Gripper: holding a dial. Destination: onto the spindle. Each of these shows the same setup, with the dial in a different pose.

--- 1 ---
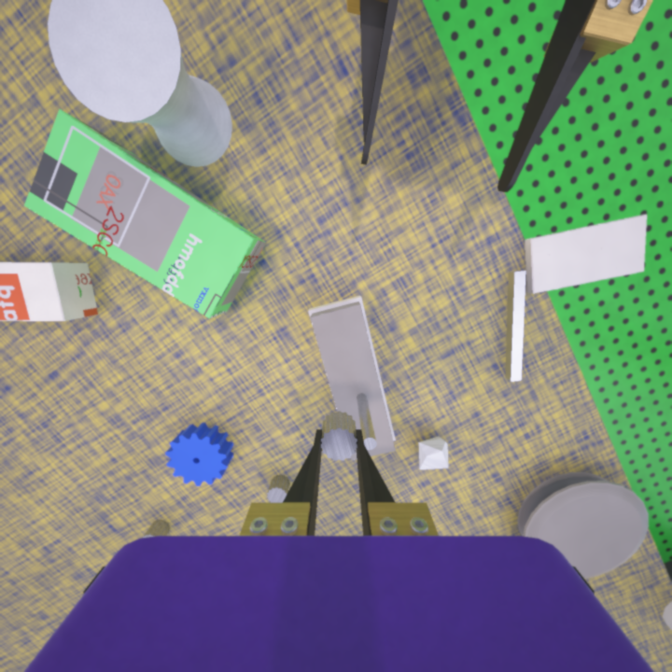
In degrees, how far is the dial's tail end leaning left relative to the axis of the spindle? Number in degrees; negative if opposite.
0

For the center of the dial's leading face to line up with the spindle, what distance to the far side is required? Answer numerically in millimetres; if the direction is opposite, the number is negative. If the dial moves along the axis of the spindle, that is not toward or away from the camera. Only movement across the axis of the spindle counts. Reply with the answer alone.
13.7

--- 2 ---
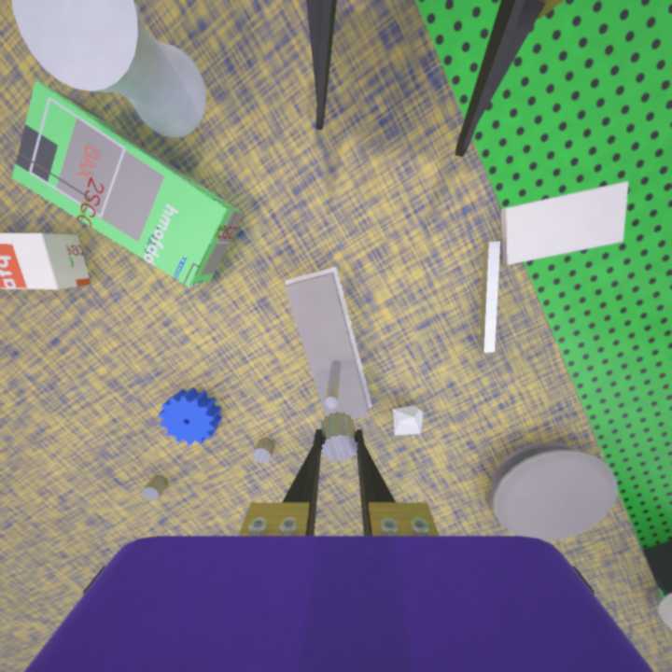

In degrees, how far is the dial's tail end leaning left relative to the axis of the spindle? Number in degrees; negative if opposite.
-8

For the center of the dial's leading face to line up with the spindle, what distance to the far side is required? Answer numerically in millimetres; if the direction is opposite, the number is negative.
-0.7

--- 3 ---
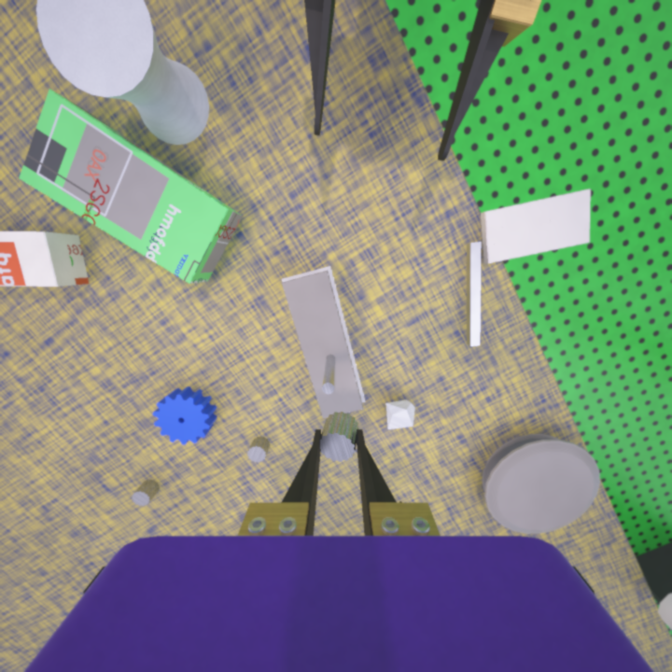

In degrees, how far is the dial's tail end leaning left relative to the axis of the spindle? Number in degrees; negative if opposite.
10

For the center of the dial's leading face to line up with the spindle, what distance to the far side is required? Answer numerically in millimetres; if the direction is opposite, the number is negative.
-6.4
